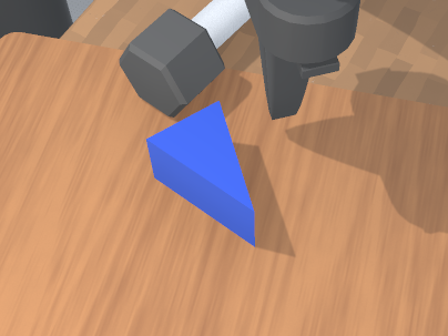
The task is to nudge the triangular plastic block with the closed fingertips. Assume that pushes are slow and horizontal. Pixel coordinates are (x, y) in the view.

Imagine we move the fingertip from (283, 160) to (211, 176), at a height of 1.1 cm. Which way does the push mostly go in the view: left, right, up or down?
left

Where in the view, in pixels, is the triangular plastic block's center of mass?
(207, 168)

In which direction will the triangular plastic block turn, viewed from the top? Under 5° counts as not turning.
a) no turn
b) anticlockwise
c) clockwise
a
